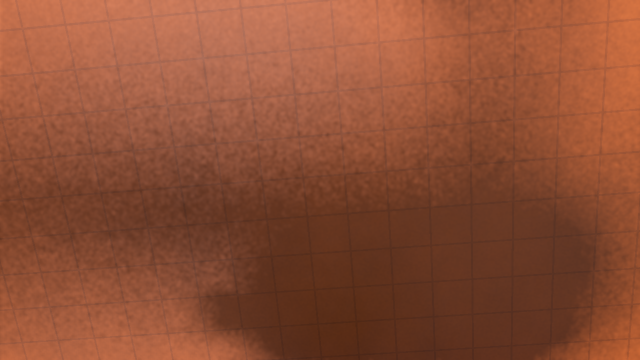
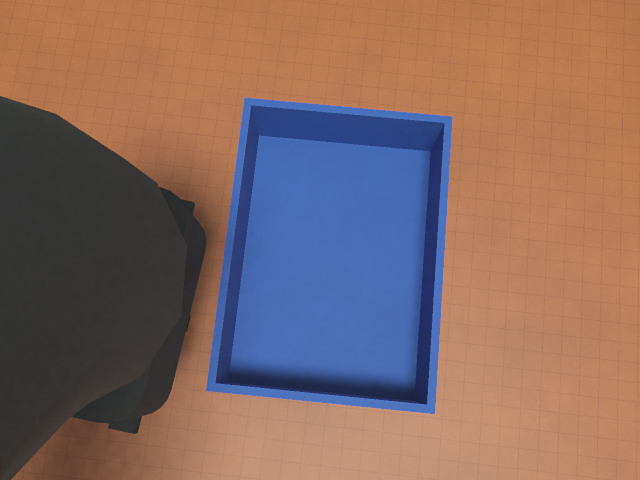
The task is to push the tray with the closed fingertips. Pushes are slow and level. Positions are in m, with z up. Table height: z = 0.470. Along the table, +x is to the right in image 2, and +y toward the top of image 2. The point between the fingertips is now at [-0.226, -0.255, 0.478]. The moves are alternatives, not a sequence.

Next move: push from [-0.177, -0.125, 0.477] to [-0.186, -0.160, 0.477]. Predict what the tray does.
It slides, and turns counterclockwise by about 15° (seen from above).

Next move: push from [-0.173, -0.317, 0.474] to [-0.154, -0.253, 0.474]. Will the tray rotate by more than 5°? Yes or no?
No

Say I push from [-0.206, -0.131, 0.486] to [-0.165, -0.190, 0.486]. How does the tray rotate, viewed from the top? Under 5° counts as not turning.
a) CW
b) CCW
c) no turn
a

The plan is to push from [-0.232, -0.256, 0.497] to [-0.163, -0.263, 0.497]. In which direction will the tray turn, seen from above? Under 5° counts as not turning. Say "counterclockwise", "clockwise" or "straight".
counterclockwise

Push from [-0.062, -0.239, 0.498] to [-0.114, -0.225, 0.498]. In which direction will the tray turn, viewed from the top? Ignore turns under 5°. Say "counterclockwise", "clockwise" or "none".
none

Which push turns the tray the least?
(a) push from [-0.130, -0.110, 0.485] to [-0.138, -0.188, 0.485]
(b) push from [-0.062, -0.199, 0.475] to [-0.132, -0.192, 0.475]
(a)

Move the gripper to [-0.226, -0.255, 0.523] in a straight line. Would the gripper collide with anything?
No.

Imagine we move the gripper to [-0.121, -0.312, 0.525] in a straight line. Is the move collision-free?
No

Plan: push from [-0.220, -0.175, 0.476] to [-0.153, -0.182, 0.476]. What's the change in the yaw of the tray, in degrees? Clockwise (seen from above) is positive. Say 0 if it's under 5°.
21

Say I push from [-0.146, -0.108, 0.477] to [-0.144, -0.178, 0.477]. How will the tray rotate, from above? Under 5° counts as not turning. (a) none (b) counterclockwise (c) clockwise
a

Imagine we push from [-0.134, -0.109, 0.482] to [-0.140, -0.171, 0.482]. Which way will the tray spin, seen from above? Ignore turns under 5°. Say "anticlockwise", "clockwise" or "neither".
neither
